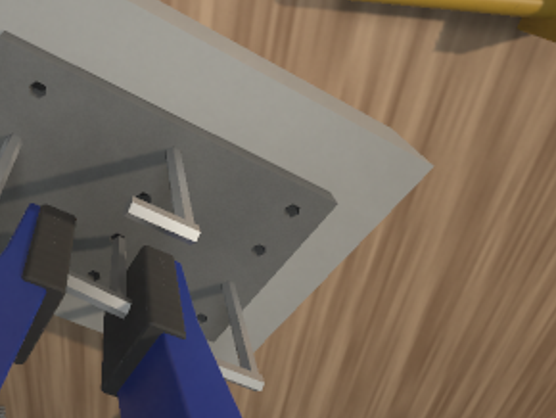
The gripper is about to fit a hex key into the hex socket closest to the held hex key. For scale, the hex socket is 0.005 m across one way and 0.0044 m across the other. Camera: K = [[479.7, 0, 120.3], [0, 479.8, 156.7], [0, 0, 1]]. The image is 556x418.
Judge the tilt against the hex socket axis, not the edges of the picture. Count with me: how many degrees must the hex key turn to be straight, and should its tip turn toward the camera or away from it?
19 degrees, toward the camera.
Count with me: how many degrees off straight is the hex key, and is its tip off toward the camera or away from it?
19 degrees, away from the camera.
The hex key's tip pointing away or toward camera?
away
